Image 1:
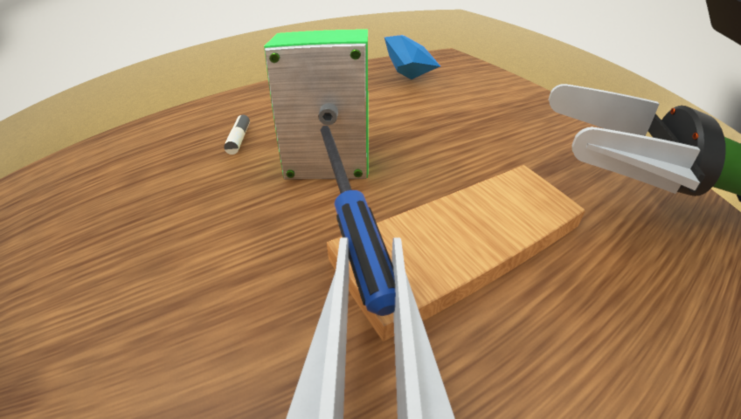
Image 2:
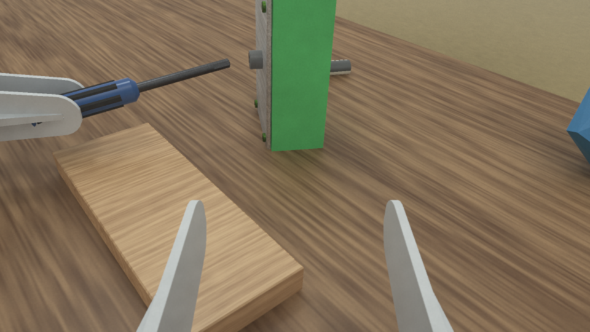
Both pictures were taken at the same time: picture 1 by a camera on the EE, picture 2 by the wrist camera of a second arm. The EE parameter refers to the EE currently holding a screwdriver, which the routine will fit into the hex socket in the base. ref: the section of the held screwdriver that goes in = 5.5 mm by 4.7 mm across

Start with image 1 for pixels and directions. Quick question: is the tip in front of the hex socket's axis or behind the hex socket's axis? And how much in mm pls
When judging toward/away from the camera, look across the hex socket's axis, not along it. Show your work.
Image 1: tip at [324, 128], hex socket at [327, 117]
Image 2: tip at [228, 62], hex socket at [249, 59]
Let g be the gap along the axis, d the offset away from image 1's camera, and s the offset to the right in image 1
s ≈ 0.0 mm
In image 1 it looks 6.7 mm out along the axis: 0.45 g + 0.89 d = 6.7
In image 2 it looks 12.0 mm out along the axis: 1.0 g + 0.05 d - 0.07 s = 12.0
Solving: g = 11.9 mm, d = 1.5 mm
Final answer: 1.5 mm behind

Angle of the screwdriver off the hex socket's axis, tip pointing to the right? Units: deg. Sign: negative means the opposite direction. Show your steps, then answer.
Tip at [324, 128]
50 mm back along its center line: [345, 190]
If it were straight, that would be at [313, 182]
The difference has a component of 34.2 px to the right
At about 2.26 px/mm, that's 34.2 / 2.26 = 15.1 mm
Its back end leans asin(15.1 / 50) = 18° that way, so its tip points to the left
Final answer: -18

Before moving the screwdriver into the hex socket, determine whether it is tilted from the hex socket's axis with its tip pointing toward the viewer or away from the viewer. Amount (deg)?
3° toward

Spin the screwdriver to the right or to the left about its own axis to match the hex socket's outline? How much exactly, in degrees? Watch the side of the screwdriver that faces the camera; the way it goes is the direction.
Unclear from this view: probably between 17° left and 11° right. I'd look again from closer, or from another side.

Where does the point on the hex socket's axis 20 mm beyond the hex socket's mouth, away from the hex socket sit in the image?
[323, 133]

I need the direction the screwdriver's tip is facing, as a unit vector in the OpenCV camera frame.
[-0.28, -0.71, 0.64]

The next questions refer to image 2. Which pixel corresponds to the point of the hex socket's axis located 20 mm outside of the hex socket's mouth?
[215, 61]

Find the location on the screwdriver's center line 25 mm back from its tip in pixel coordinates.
[188, 74]

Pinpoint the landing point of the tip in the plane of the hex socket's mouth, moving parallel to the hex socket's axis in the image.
[249, 62]

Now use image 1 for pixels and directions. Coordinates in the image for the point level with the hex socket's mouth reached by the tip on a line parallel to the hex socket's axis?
[327, 119]

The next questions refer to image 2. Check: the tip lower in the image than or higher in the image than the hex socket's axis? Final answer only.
lower
